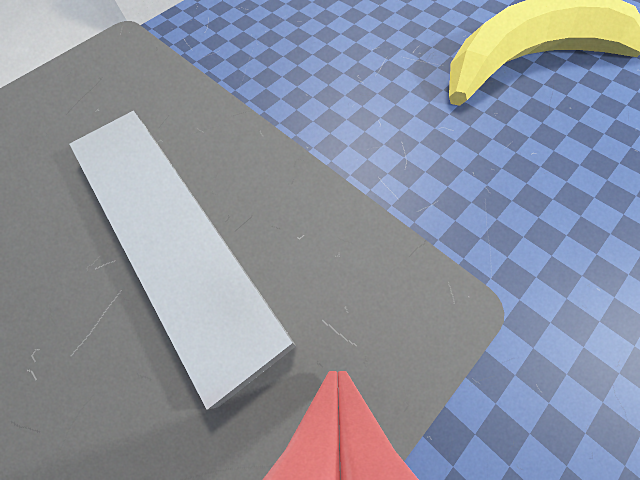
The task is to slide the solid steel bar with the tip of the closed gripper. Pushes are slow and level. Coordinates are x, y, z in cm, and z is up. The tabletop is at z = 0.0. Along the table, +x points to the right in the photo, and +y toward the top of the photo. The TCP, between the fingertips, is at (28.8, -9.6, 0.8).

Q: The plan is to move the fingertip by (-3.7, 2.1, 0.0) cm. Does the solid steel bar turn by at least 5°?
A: No

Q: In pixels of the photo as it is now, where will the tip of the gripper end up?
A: (252, 325)
